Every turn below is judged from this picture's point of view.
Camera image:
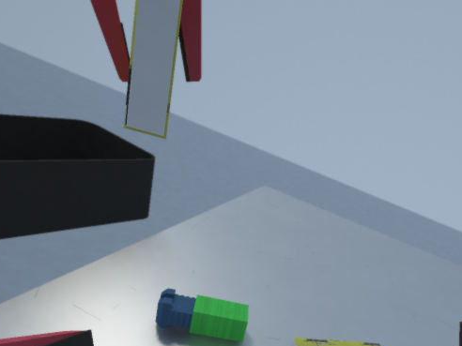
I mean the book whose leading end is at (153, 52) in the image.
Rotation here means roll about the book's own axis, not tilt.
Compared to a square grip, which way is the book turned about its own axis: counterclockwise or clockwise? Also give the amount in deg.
Clockwise, 18.0 degrees

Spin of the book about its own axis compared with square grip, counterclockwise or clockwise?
Clockwise
